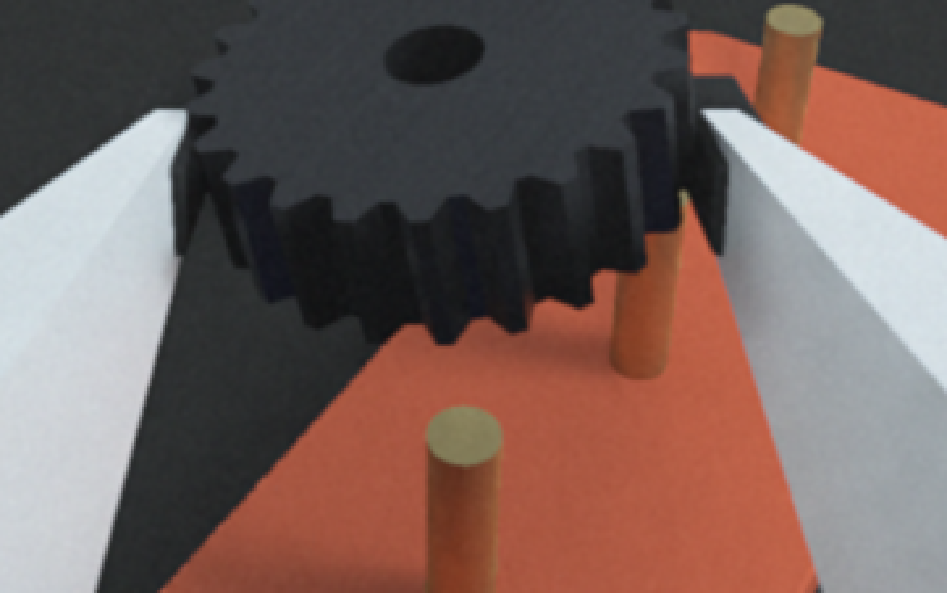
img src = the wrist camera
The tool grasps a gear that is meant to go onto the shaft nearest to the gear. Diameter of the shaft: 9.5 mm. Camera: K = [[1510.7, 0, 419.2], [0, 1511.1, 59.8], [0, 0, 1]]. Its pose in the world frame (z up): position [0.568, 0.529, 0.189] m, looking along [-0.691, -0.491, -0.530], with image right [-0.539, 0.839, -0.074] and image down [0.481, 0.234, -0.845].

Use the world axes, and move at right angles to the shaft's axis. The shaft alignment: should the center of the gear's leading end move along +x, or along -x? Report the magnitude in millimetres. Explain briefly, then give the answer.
Move right ≈ 1.6 mm, along [-0.51, 0.86, -0.08]
Move to the far side ≈ 2.7 mm, along [-0.86, -0.51, 0.04]
x: 1.6 × -0.51 + 2.7 × -0.86 = -3.1 mm
So: -x, 3.1 mm
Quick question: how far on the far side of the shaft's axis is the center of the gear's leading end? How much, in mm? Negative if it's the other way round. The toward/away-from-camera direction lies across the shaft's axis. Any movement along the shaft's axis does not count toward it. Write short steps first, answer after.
Leading end at x=456, y=171, shaft at x=464, y=434
Gap along the axis ≈ 44.1 mm
Pushed straight on, it lands at x=451, y=451
Its miss has a component of 16.8 px to the near side
Scale that way ≈ 6.3 px/mm
Offset = 16.8 / 6.3 = 2.7 mm
So: -2.7
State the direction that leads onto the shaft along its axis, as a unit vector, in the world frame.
[0.00, -0.09, -1.00]
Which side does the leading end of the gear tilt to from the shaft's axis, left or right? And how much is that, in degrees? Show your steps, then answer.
Leading end at x=456, y=171
10 mm back along its center line: x=441, y=96
If it were straight, that would be at x=457, y=95
The difference has a component of 15.8 px left
At about 9.76 px/mm, that's 15.8 / 9.76 = 1.6 mm
Its rear end leans asin(1.6 / 10) = 9° that way, so its leading end points right
So: Right, 9 deg
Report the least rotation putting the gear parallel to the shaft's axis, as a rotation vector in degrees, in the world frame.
[-8, -5, 0]
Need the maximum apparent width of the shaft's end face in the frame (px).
76 px
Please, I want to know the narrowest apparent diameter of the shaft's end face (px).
59 px
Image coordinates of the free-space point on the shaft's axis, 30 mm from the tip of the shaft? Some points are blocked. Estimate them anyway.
x=468, y=254
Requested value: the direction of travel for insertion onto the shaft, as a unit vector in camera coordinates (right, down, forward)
[0.00, 0.82, 0.57]
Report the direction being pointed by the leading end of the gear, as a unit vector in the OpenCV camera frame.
[0.16, 0.81, 0.56]
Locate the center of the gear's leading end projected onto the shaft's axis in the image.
x=471, y=156
